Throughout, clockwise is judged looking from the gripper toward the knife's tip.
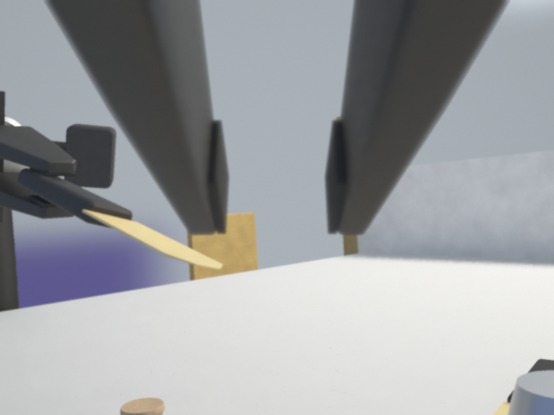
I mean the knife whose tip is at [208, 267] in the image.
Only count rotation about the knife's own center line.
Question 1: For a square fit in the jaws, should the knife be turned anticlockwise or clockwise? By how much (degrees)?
Clockwise, 16 degrees

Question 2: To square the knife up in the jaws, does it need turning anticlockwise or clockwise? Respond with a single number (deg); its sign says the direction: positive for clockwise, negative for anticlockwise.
16
